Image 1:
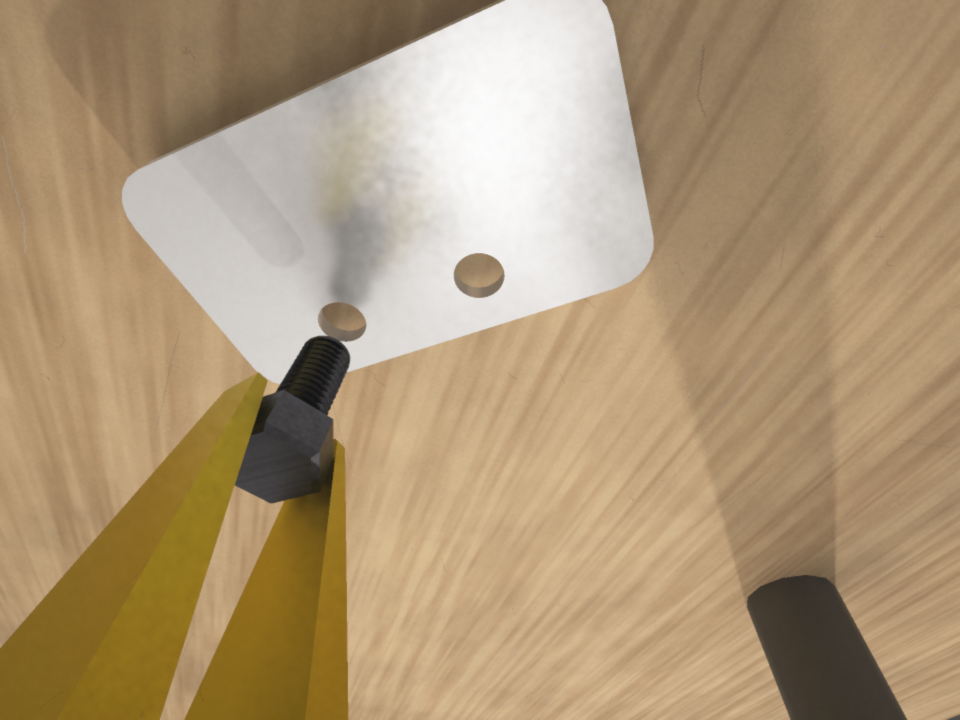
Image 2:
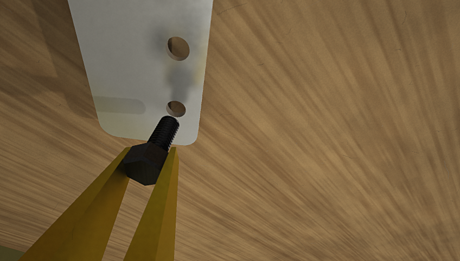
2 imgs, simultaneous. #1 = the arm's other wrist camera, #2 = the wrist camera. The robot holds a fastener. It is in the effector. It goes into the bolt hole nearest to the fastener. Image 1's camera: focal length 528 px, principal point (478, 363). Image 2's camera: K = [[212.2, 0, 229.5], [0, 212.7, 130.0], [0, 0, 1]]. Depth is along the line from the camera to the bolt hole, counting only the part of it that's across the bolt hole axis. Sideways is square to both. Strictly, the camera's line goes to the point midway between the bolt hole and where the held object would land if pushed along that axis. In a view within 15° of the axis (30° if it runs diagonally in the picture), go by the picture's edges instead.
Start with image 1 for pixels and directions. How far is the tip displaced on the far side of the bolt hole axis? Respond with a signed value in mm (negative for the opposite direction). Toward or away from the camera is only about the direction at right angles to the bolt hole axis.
0
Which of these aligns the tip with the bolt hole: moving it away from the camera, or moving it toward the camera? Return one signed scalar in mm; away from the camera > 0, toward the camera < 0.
0
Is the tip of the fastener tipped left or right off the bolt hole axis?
right
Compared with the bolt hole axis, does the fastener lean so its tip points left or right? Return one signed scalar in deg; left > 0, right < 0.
-5
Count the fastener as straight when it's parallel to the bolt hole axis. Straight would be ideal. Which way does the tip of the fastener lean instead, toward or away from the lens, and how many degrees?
Away from the lens, 3°
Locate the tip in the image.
(327, 354)
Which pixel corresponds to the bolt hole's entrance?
(342, 322)
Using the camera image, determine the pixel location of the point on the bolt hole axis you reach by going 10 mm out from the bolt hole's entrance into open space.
(334, 345)
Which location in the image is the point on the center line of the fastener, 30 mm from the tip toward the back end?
(283, 438)
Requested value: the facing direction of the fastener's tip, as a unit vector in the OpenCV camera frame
[0.05, -0.56, 0.82]
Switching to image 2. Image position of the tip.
(170, 123)
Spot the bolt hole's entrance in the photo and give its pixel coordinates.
(175, 109)
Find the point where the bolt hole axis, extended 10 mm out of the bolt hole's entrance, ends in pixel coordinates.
(172, 118)
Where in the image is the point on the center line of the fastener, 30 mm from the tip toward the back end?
(150, 160)
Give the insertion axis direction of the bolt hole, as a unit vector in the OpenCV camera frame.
[0.00, -0.63, 0.77]
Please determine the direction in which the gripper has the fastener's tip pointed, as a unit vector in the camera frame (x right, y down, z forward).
[0.10, -0.63, 0.77]
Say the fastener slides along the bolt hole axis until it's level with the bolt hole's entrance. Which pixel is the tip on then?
(174, 109)
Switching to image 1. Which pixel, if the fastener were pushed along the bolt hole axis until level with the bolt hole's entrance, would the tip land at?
(339, 321)
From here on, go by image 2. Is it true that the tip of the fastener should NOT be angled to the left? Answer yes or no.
no
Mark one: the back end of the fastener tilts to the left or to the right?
left
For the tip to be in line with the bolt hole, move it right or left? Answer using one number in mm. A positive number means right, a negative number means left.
0
